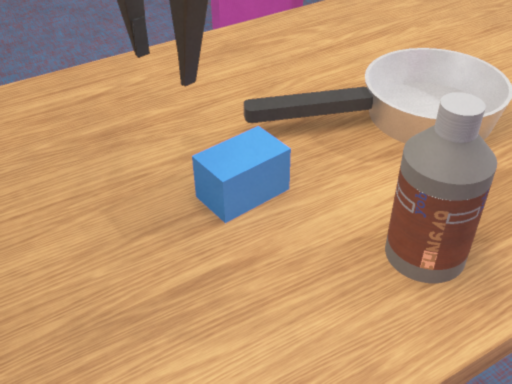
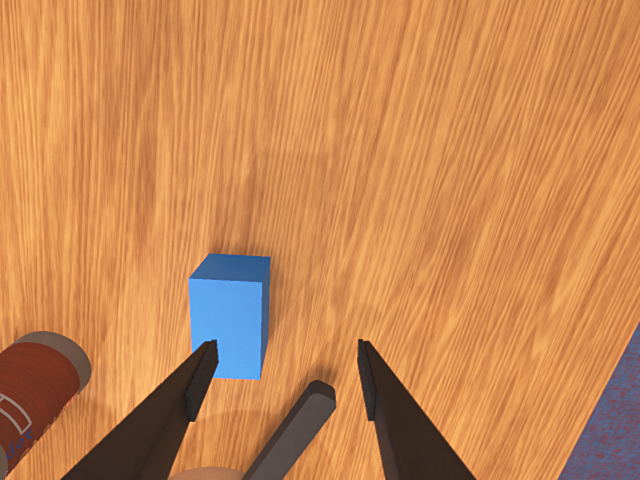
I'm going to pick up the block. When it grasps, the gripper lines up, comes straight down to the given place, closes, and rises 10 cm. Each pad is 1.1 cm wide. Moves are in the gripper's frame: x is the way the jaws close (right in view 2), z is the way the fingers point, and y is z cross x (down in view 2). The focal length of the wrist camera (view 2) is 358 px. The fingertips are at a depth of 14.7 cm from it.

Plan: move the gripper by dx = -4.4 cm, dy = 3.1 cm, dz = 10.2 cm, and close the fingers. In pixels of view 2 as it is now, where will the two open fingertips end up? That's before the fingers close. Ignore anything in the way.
[195, 302] and [276, 302]

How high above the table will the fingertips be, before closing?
1.6 cm

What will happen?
It's held firmly, and lifts cleanly.

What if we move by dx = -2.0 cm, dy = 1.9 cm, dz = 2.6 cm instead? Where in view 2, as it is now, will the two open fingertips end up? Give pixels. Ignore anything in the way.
[194, 352] and [309, 351]

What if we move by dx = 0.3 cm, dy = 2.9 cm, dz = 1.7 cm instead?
[239, 381] and [357, 380]

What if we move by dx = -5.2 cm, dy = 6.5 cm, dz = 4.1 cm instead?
[153, 405] and [253, 405]

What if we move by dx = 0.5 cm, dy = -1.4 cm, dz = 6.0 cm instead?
[252, 264] and [355, 264]

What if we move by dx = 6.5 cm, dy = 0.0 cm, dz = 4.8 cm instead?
[360, 296] and [465, 297]

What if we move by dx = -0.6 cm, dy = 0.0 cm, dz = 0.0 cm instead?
[202, 350] and [341, 350]

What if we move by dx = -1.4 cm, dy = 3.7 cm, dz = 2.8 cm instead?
[208, 380] and [320, 380]
